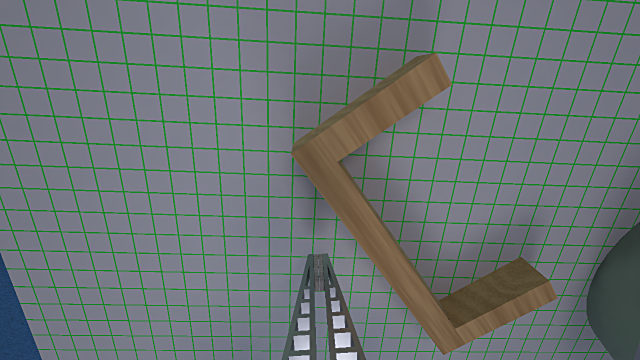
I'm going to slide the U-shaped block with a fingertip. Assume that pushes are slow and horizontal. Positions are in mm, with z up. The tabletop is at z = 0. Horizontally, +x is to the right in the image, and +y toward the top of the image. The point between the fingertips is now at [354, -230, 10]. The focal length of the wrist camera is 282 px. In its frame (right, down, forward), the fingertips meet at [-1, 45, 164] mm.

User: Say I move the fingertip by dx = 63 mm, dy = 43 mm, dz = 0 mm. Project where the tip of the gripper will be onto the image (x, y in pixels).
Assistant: [434, 187]

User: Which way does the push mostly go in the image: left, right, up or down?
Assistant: right

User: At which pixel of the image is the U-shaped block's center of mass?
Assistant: [410, 236]

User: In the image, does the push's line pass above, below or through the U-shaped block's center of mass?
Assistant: Above it

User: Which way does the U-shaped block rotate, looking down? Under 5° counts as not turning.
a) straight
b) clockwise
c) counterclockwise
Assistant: b
